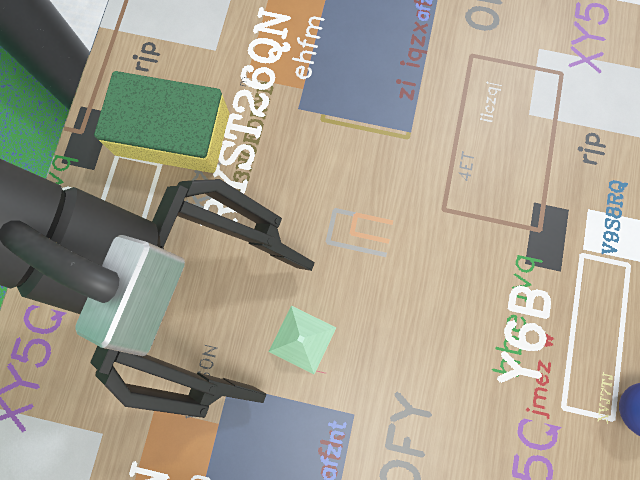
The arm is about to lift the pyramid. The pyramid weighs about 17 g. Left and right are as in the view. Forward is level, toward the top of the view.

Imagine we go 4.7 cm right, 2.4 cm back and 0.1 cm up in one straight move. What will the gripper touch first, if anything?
Nothing
